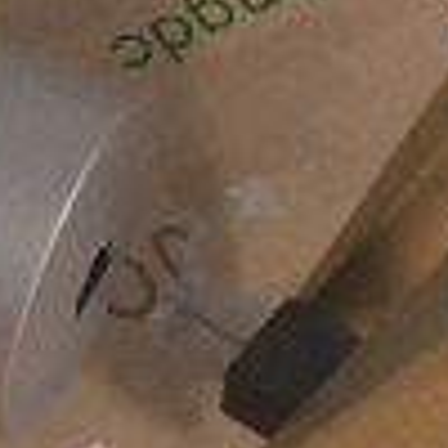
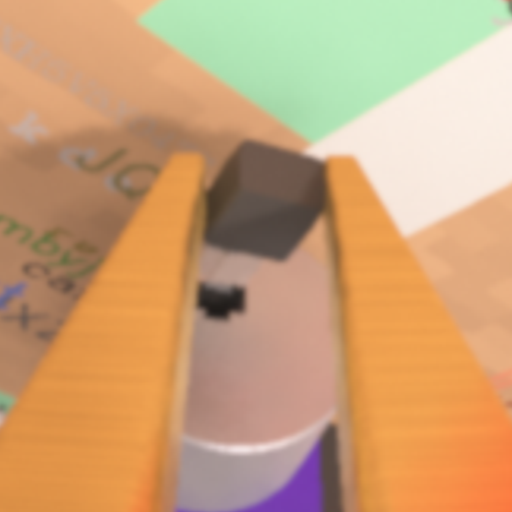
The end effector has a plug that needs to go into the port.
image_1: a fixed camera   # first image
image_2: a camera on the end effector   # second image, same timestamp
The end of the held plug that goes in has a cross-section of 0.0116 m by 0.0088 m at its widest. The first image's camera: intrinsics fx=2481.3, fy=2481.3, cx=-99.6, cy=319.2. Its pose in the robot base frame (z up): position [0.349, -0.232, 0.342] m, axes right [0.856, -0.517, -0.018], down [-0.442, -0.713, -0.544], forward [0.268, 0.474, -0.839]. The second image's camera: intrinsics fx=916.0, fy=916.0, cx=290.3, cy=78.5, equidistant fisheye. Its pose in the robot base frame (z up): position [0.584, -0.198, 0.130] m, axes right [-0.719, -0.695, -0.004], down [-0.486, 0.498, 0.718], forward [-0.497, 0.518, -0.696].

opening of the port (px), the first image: (93, 280)
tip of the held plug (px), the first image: (171, 300)
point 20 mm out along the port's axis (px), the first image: (215, 330)
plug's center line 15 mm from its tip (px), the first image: (254, 352)
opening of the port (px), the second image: (218, 297)
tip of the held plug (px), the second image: (217, 266)
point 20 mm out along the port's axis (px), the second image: (233, 247)
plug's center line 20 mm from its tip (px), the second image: (254, 215)
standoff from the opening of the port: 12 mm
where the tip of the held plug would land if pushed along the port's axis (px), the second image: (209, 295)
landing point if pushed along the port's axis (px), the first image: (98, 271)
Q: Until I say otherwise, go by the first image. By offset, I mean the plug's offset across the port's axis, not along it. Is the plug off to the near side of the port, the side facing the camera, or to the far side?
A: far
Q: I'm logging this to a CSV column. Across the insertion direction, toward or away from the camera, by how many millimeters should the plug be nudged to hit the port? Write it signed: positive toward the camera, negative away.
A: 1
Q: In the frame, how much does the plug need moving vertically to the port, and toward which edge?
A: 2 mm, toward the bottom edge
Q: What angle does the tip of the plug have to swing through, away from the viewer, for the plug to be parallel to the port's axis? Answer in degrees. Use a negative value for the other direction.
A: -6
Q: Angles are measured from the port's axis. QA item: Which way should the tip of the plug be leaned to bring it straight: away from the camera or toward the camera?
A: The tip should be leaned 6° toward the camera.
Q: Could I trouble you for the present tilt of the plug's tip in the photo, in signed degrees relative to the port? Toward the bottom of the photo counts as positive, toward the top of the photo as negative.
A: -10°
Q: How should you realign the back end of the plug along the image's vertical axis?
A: Tilt it up
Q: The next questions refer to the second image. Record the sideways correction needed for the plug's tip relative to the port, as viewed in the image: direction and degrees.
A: Right, 11°
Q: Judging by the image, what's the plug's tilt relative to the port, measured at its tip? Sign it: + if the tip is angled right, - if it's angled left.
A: -11°
